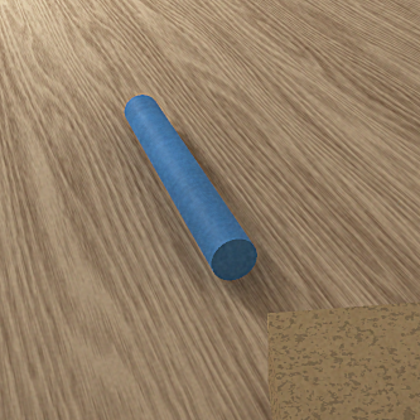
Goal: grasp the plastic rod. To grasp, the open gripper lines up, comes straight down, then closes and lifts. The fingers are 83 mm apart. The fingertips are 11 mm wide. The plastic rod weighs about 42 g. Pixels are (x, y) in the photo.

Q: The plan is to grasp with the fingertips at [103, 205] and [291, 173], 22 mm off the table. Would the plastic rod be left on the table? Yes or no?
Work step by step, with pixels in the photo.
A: Way in: clear.
Between the pads: nothing. They close 3 mm short of it.
Answer: Yes
